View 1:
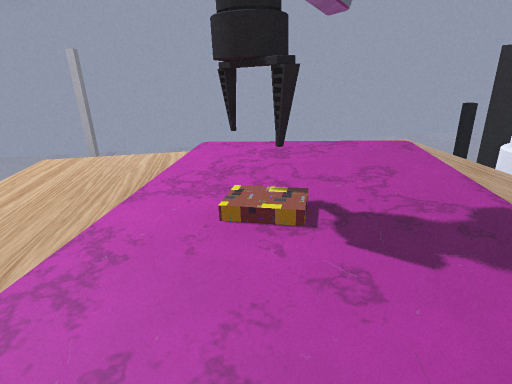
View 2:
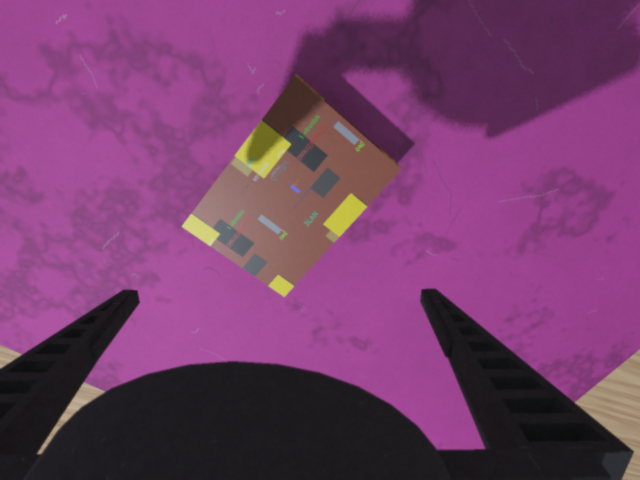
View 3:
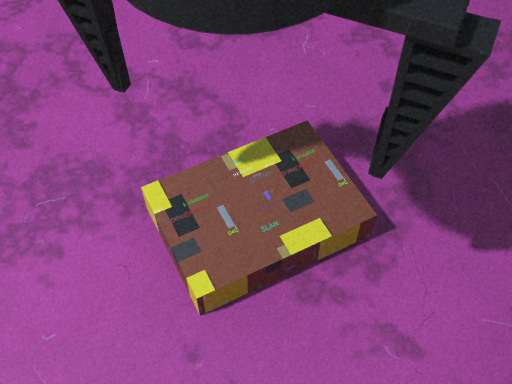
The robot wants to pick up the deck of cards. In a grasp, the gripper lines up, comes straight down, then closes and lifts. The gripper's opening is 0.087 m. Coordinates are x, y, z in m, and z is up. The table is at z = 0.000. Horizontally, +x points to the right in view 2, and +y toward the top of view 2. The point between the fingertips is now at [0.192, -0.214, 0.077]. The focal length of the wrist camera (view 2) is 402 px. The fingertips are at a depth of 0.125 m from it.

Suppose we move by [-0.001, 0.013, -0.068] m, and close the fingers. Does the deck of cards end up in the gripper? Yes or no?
Yes
